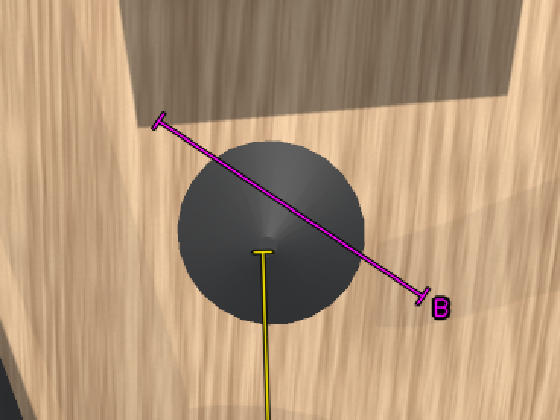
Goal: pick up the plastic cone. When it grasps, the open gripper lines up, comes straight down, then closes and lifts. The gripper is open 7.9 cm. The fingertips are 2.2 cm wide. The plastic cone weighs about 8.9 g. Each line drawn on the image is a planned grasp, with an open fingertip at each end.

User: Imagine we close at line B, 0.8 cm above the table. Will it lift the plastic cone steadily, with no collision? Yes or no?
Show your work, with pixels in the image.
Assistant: Open fingertips: [158, 121] and [422, 296]
Way in: clear.
The fingers overlap it by 0.6 cm from their tips.
They meet a corner or a slope.
That's too steep for friction to hold.
Answer: No
